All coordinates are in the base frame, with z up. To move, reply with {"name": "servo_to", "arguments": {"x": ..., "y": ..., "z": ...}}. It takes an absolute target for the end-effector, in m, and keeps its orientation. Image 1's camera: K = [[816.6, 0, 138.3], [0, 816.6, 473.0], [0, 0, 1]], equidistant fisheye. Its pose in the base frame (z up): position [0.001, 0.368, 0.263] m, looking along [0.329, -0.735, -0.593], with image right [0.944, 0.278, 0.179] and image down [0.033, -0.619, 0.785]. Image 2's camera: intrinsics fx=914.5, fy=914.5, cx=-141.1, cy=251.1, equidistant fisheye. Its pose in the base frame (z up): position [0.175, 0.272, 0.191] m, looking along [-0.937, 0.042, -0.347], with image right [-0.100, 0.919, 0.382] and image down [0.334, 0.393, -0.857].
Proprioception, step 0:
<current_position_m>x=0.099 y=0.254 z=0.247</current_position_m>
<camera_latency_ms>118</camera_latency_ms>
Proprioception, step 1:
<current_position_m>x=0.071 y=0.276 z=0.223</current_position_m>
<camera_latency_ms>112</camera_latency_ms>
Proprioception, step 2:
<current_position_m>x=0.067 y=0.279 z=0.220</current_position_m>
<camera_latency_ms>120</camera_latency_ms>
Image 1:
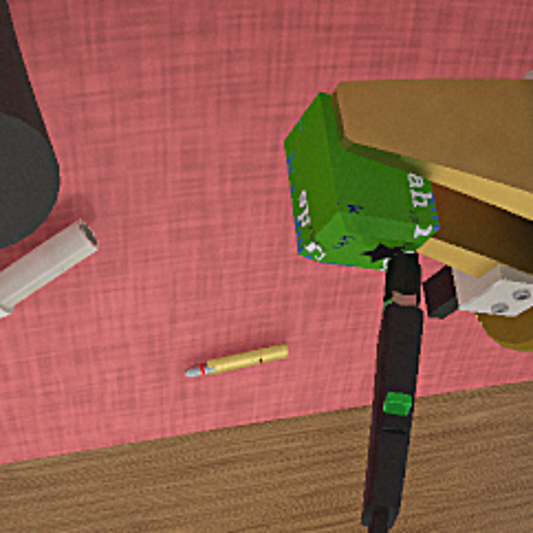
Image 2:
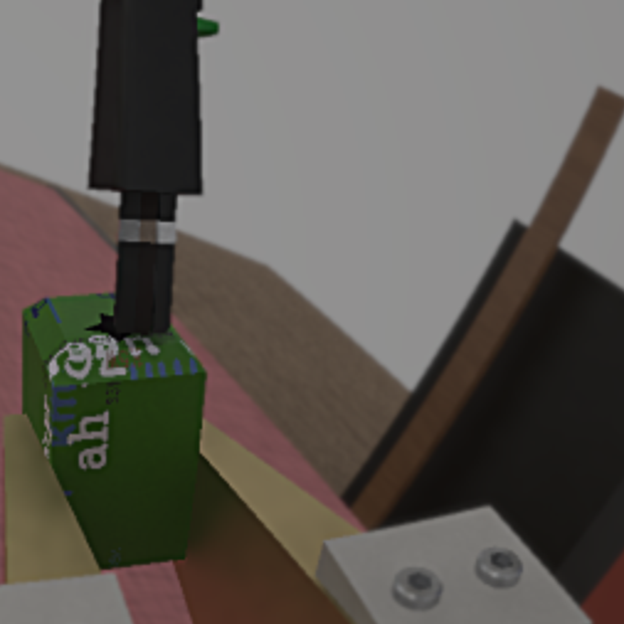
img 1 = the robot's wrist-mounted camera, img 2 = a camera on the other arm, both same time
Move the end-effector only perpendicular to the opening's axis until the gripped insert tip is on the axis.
{"name": "servo_to", "arguments": {"x": 0.063, "y": 0.278, "z": 0.219}}
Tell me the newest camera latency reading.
120 ms
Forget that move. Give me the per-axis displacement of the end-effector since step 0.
x=-0.032 y=0.025 z=-0.027
